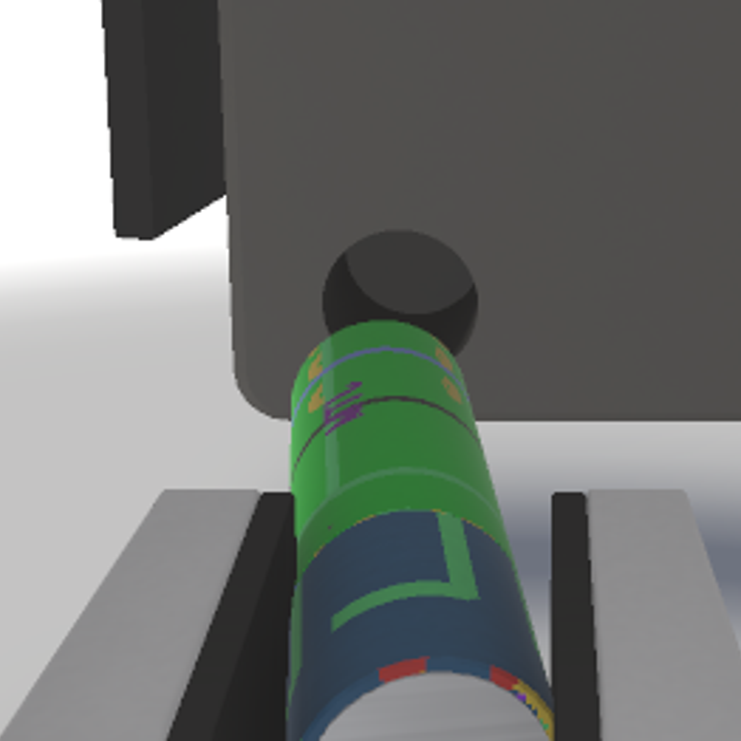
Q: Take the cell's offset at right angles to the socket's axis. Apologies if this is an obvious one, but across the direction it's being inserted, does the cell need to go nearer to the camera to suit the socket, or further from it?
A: nearer
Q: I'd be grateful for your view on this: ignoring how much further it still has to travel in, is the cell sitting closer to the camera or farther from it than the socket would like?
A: farther
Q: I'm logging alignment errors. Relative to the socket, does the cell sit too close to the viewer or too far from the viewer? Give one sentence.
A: It sits too far from the viewer.
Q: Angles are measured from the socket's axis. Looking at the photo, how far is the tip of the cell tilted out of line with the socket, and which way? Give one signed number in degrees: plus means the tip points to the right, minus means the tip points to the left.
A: -8°
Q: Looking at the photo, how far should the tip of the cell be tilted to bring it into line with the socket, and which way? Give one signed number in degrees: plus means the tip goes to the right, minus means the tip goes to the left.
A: 8°
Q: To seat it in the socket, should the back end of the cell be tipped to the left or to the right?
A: left
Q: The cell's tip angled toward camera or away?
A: away
